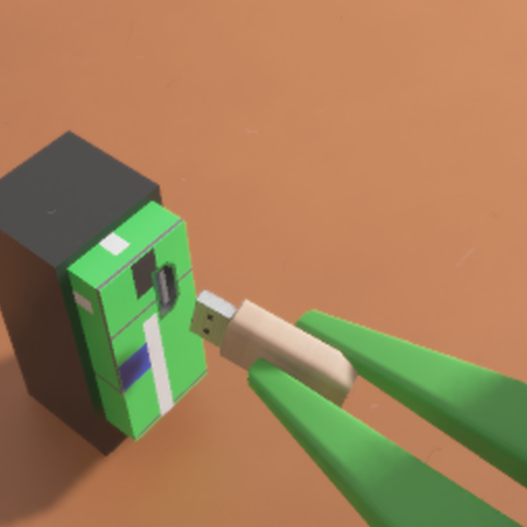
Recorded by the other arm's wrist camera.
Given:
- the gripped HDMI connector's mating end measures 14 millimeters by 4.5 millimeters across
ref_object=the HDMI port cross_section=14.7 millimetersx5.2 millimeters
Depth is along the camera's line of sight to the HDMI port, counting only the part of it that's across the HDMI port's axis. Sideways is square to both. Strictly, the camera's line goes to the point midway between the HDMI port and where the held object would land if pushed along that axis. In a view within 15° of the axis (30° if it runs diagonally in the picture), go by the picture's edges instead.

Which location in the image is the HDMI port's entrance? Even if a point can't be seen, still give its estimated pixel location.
(166, 288)

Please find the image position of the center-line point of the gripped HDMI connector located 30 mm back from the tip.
(313, 373)

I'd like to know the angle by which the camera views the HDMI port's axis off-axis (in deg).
59°

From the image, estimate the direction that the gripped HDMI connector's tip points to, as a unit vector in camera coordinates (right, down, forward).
[-0.88, -0.46, 0.15]

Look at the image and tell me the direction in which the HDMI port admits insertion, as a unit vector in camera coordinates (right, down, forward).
[-0.77, -0.41, 0.49]

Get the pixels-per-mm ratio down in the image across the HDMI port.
4.5

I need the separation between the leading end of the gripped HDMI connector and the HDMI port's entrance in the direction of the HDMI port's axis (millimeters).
7.6 mm

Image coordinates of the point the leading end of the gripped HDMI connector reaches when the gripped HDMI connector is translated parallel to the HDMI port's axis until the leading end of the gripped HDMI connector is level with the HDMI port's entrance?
(172, 291)

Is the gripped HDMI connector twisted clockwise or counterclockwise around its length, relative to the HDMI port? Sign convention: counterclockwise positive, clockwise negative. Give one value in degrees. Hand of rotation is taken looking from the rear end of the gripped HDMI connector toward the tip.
0

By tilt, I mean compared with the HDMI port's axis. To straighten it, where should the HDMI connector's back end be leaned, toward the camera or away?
It should be leaned toward the camera.

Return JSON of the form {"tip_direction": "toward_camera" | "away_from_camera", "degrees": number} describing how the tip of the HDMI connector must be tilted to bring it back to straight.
{"tip_direction": "away_from_camera", "degrees": 20}

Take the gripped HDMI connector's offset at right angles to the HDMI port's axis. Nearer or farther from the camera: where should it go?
nearer
